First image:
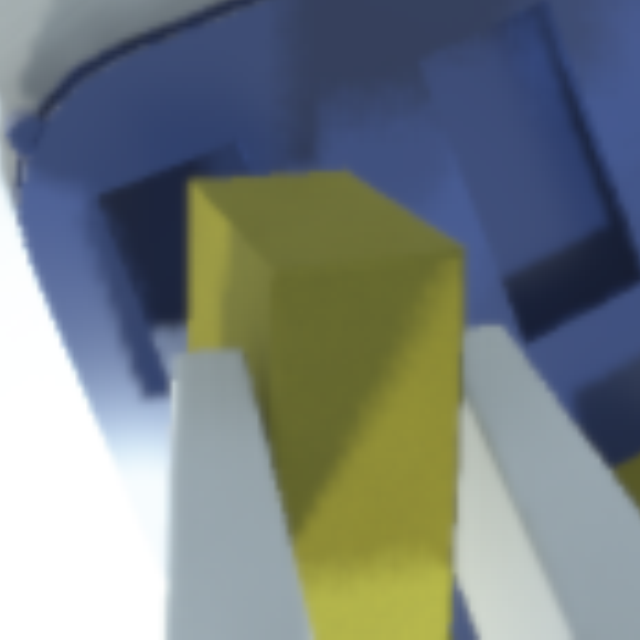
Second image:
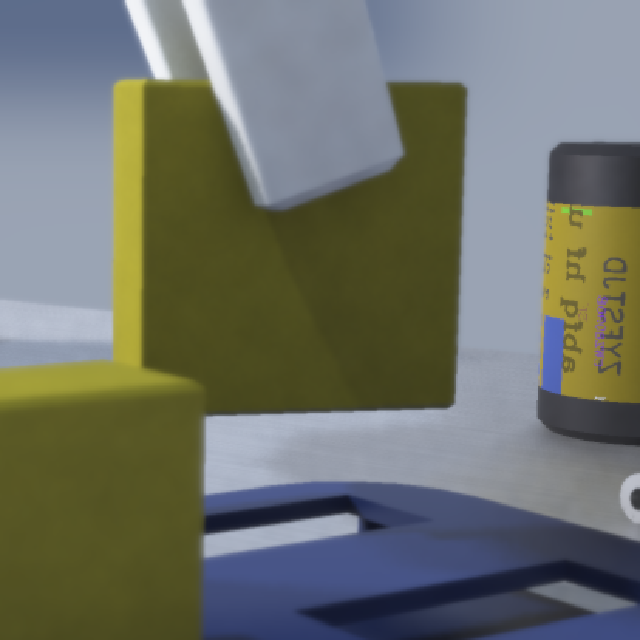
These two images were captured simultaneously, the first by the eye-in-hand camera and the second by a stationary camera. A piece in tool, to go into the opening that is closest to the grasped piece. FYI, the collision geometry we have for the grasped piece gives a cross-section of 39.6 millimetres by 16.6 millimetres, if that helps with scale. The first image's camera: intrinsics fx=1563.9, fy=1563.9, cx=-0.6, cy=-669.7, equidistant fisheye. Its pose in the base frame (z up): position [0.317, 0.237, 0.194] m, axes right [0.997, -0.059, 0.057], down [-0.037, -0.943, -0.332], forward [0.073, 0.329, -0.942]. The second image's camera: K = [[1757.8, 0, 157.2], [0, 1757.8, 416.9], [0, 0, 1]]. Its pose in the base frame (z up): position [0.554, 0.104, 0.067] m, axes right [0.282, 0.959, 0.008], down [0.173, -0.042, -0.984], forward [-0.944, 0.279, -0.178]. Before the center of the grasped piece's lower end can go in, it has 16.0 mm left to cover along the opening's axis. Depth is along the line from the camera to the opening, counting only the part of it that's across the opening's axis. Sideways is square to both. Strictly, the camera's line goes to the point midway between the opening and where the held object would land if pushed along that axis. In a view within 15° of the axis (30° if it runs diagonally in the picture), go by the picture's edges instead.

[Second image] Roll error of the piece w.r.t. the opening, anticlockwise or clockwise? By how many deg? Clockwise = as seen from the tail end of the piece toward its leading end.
clockwise, 20°

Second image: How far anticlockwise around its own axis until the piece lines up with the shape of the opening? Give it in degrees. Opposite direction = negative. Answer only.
+20

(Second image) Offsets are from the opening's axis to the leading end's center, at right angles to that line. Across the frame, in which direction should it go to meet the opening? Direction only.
left

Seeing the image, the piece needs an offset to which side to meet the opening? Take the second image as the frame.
The left
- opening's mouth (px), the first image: (227, 317)
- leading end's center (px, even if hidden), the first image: (265, 346)
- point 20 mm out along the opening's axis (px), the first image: (264, 368)
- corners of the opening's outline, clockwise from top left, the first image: (95, 196), (239, 139), (352, 427), (213, 485)
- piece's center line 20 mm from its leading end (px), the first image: (310, 404)
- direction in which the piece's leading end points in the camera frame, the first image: [-0.06, 0.33, 0.94]
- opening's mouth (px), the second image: (267, 525)
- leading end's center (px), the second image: (281, 402)
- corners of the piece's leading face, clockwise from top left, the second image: (119, 397), (403, 388), (447, 408), (145, 418)
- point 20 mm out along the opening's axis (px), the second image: (270, 370)
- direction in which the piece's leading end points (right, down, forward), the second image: [-0.01, 0.98, 0.18]
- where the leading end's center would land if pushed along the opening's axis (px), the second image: (278, 527)
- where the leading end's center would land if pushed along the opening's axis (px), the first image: (234, 307)
